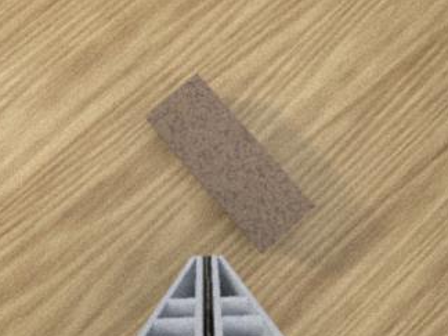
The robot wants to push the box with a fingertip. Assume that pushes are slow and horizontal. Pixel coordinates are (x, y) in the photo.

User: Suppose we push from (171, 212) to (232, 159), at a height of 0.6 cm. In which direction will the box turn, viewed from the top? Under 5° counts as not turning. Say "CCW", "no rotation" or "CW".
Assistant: no rotation
